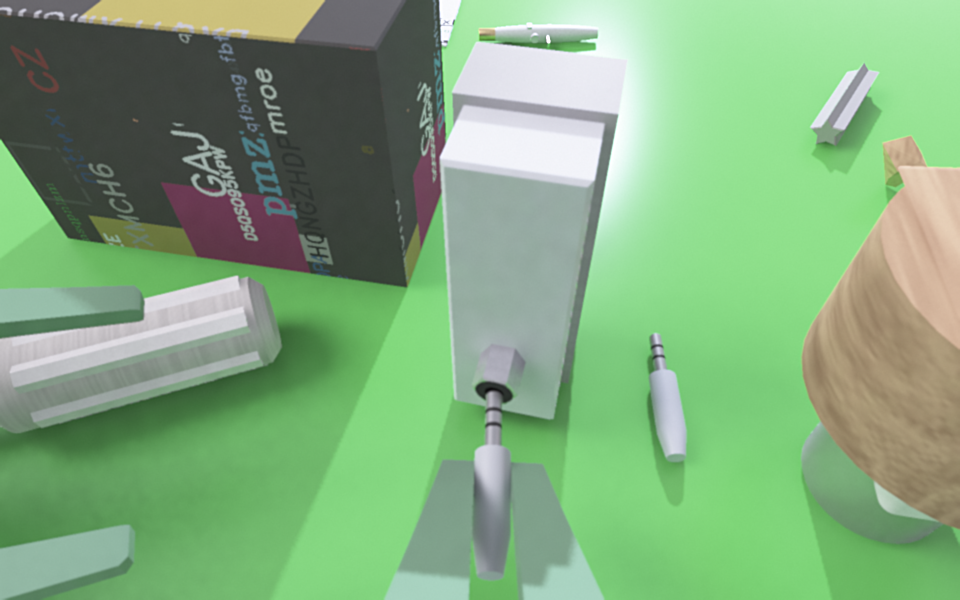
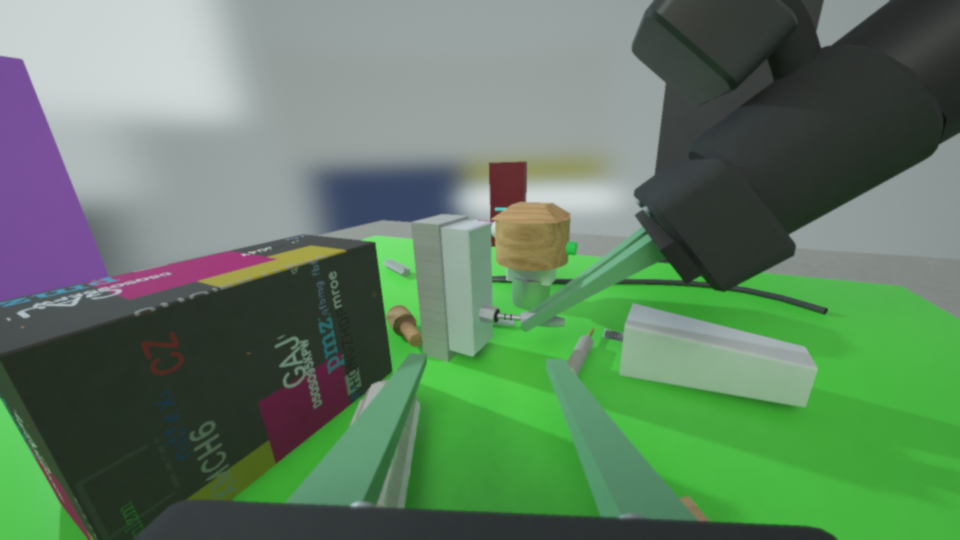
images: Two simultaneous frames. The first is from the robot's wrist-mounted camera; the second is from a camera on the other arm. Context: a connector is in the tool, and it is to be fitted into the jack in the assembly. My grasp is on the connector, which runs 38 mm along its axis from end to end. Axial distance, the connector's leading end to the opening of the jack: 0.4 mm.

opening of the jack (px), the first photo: (494, 392)
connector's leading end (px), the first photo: (494, 394)
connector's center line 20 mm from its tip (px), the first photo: (492, 481)
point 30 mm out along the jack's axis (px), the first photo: (459, 527)
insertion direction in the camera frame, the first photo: [0.23, -0.74, 0.63]
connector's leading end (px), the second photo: (497, 315)
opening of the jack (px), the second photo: (496, 315)
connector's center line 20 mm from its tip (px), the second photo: (532, 319)
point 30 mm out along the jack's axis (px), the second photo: (547, 326)
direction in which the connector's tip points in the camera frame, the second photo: [-0.95, -0.05, 0.32]
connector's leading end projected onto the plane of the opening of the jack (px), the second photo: (497, 315)
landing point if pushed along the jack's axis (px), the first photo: (494, 392)
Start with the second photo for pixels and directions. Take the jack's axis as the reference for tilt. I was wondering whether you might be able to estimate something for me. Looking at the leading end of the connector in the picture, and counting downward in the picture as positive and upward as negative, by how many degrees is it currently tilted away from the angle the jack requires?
+6°
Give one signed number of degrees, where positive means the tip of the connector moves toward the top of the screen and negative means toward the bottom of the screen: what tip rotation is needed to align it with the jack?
6
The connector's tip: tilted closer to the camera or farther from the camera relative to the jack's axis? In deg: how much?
9° closer
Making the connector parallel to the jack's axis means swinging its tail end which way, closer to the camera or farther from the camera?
closer
